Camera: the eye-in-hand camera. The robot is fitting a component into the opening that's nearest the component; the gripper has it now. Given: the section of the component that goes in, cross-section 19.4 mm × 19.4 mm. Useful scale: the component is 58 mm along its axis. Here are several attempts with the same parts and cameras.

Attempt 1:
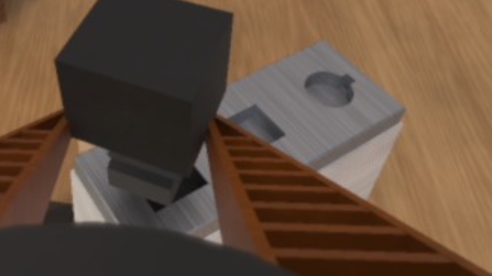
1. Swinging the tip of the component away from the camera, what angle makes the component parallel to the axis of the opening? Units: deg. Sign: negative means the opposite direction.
-2
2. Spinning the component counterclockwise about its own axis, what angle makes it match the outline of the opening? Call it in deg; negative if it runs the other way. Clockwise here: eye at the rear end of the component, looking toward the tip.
-35
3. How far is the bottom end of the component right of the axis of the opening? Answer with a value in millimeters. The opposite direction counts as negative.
-4.1
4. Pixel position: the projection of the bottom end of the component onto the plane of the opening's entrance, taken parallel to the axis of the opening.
[151, 180]

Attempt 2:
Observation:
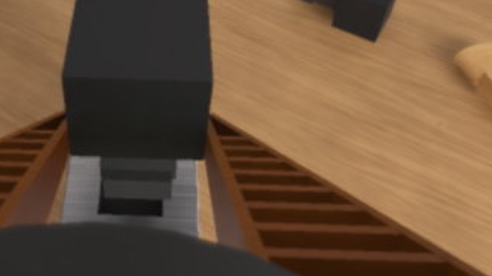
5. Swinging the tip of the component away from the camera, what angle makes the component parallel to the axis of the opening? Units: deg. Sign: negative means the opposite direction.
0
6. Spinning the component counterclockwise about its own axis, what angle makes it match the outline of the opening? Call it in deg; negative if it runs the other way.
0
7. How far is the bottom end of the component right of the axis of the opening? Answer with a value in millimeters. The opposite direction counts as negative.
2.2
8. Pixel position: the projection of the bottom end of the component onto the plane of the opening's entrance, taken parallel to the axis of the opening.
[138, 186]

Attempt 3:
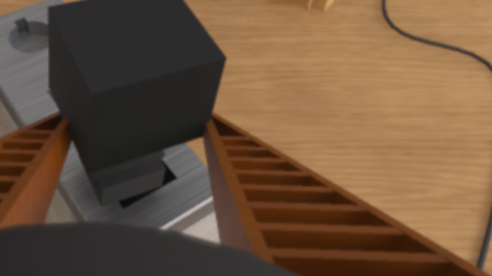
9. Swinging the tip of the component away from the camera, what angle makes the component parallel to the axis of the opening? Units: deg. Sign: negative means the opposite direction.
0
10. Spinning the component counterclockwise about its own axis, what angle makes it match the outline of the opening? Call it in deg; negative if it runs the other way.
9
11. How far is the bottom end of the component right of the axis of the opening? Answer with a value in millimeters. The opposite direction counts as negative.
-4.4
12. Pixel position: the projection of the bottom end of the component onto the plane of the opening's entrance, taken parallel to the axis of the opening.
[119, 177]

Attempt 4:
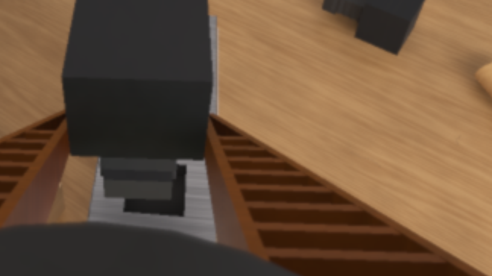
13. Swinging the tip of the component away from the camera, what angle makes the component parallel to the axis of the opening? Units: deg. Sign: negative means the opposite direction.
0
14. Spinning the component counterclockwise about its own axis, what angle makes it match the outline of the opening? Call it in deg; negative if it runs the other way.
-3
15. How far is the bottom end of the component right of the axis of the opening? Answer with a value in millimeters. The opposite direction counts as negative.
-5.5
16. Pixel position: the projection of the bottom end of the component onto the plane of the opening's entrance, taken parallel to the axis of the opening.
[138, 203]

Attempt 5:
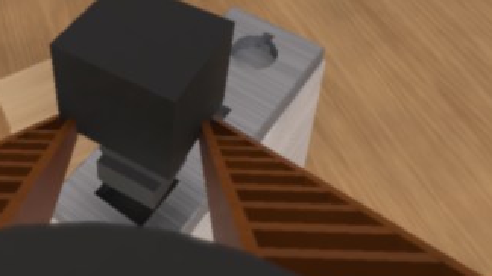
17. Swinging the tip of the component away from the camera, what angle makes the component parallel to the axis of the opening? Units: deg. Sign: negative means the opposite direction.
2
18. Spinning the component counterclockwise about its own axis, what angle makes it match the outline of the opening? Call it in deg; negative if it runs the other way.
-7
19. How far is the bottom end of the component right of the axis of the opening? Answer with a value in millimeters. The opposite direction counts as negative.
2.5
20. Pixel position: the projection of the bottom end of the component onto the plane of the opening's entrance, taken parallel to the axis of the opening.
[145, 191]

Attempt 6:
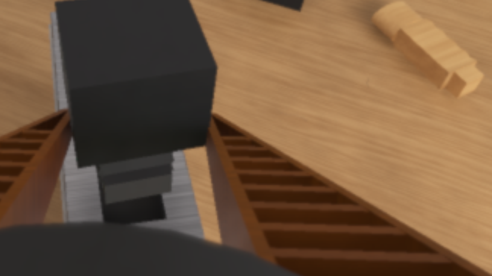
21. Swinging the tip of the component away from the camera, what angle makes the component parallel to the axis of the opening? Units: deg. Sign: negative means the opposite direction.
2
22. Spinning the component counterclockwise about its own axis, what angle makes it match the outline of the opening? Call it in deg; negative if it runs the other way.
-3
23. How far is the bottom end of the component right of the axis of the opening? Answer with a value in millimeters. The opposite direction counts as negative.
0.0
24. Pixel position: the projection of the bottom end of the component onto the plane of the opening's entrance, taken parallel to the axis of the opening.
[130, 195]

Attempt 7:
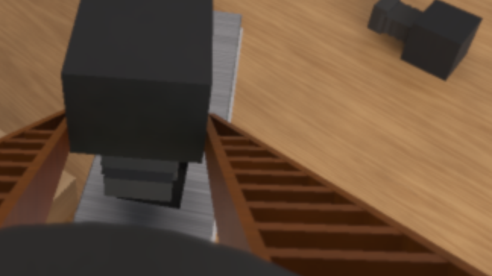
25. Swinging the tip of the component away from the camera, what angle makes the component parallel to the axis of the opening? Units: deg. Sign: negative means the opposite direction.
-2
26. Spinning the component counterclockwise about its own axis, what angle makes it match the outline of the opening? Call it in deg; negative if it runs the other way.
-7
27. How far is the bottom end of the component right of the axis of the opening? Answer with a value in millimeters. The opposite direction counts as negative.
-4.1
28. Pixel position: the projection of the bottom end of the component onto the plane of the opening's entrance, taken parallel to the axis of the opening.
[140, 186]

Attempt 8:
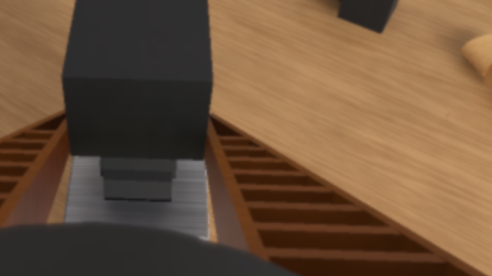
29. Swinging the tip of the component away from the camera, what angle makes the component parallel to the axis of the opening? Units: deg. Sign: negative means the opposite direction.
0
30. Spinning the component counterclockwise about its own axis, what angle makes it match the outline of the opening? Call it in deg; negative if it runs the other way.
0
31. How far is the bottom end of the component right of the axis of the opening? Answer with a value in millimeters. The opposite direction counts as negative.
0.0
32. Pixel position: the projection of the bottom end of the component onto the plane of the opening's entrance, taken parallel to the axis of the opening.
[138, 172]
